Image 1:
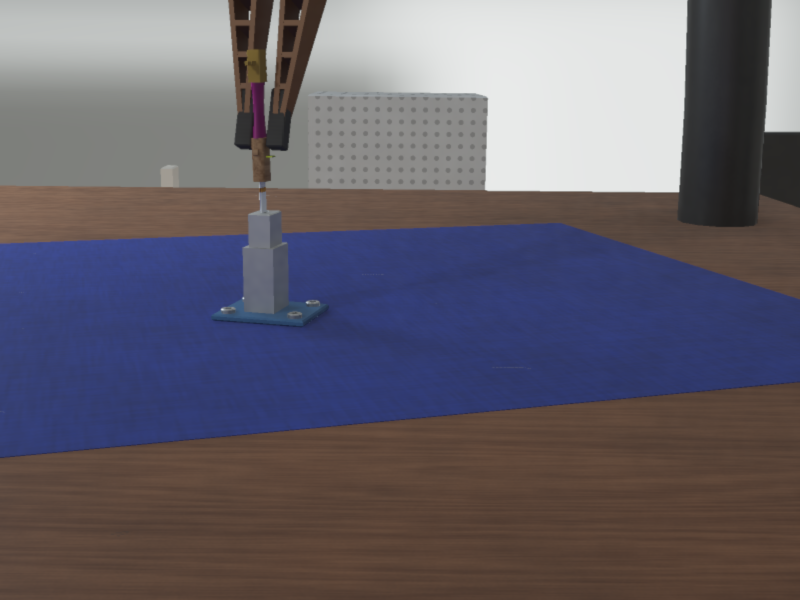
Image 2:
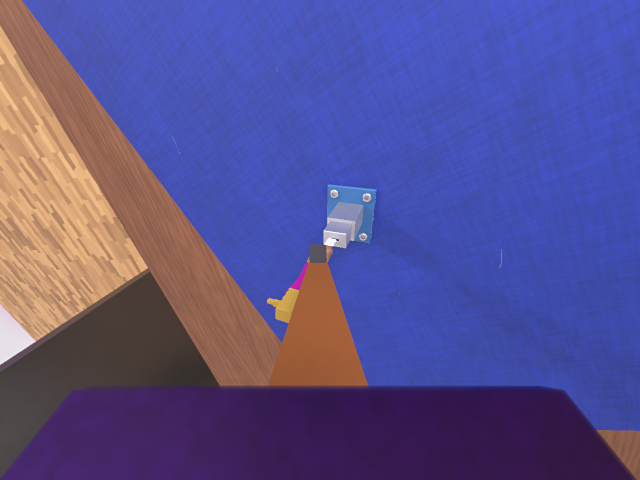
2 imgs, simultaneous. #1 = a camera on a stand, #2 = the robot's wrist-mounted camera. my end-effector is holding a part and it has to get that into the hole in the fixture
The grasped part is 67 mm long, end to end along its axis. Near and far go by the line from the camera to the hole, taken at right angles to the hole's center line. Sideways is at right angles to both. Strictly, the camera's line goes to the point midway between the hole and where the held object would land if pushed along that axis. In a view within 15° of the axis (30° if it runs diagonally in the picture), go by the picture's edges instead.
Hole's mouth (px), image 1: [264, 212]
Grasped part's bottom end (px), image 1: [263, 212]
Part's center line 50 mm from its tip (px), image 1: [258, 91]
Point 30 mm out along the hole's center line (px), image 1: [263, 140]
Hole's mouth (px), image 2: [334, 239]
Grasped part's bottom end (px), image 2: [332, 239]
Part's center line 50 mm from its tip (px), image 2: [300, 290]
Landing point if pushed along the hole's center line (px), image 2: [332, 239]
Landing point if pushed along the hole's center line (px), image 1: [263, 212]
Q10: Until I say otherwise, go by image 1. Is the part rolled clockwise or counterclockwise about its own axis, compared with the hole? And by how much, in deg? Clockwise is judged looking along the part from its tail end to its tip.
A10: Hard to tell from this view: somewhere between 13° clockwise and 17° counterclockwise. I'd look again from closer, or from another side.
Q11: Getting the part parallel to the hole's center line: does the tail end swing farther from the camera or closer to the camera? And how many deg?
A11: 0°
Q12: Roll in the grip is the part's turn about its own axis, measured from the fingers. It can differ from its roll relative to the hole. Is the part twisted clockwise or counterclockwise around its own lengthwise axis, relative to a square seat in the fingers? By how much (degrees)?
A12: Can't tell exactly from this view: somewhere between 22° clockwise and 8° counterclockwise. I'd look again from closer, or from another side.
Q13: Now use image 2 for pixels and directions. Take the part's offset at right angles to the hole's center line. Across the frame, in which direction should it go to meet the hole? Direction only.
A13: right
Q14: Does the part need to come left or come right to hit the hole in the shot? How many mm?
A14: Right, 1 mm
